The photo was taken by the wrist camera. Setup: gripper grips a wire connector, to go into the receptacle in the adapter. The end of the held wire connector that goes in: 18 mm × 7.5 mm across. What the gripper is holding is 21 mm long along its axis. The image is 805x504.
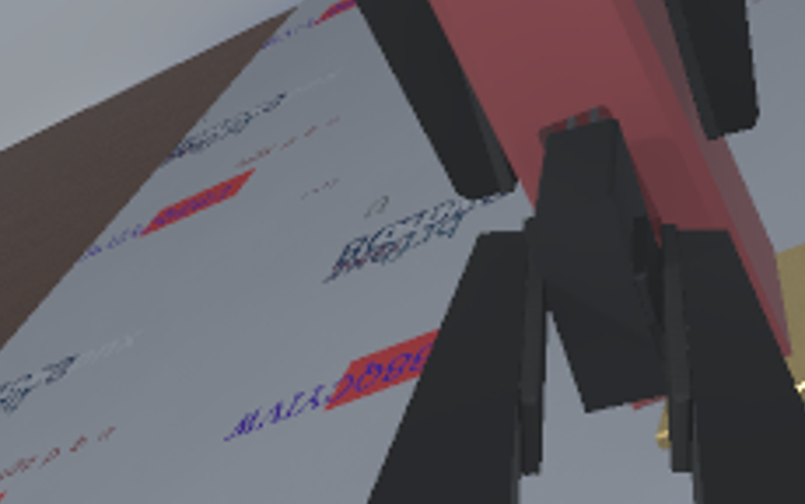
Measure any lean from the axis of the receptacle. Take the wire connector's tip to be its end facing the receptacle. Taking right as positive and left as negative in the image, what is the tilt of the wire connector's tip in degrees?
2°

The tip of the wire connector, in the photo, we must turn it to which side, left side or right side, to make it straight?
left

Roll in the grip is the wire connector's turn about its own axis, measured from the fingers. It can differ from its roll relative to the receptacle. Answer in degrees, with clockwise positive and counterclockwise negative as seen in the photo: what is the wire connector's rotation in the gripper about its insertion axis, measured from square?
-16°

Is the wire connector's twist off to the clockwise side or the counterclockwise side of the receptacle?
clockwise

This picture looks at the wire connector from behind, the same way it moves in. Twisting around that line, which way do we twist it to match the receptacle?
Counterclockwise.
